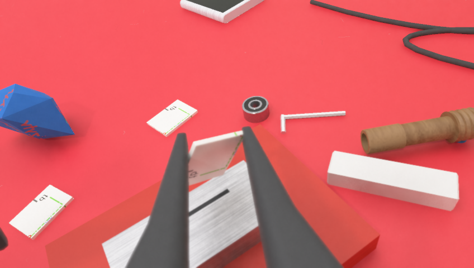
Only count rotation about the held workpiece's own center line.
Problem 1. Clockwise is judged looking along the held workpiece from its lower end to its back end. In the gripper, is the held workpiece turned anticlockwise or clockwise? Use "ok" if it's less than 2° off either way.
Clockwise
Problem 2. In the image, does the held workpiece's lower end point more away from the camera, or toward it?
Away
